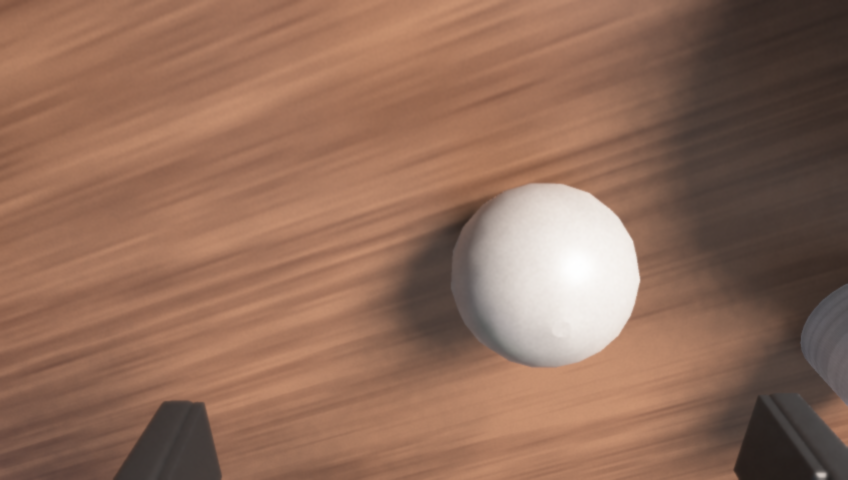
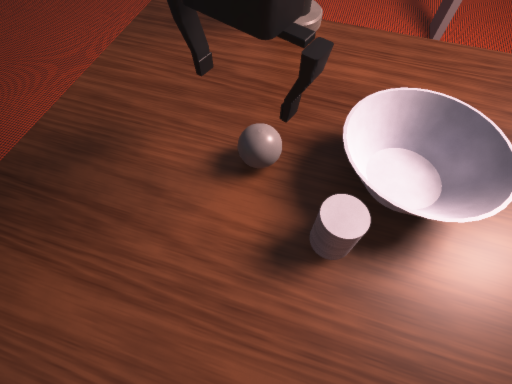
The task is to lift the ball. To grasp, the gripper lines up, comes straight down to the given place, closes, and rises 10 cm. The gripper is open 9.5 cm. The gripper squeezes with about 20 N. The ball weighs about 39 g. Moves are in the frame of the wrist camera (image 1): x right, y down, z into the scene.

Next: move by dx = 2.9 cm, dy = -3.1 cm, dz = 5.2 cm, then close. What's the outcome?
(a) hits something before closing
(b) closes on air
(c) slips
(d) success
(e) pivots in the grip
d
